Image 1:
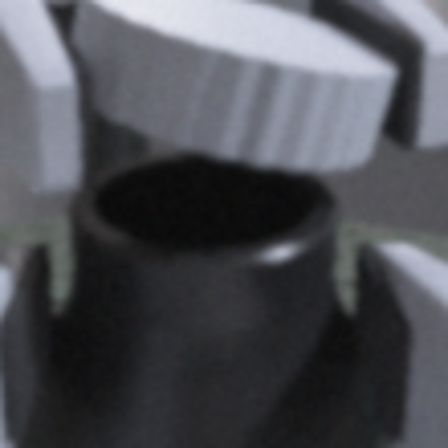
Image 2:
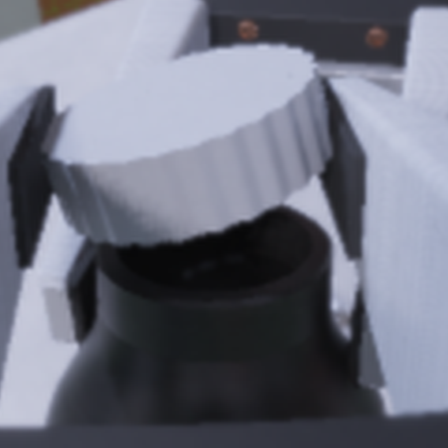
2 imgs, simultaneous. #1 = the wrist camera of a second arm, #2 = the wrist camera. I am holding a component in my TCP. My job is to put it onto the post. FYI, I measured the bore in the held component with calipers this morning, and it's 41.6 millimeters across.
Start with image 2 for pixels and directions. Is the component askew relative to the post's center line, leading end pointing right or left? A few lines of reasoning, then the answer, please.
Leading end at (197, 172)
10 mm back along its center line: (180, 116)
If it were straight, that would be at (196, 114)
The difference has a component of 15.9 px left
At about 6.33 px/mm, that's 15.9 / 6.33 = 2.5 mm
Its tail end leans asin(2.5 / 10) = 14° that way, so its leading end points right
Final answer: right
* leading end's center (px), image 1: (218, 108)
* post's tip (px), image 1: (203, 198)
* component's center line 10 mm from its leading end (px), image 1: (235, 42)
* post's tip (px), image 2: (214, 241)
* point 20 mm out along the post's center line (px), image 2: (212, 131)
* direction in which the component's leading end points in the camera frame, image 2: [0.27, 0.92, 0.28]
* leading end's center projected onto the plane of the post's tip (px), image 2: (199, 245)
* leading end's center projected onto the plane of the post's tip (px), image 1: (217, 193)
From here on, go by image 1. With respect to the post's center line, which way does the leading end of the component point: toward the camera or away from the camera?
toward
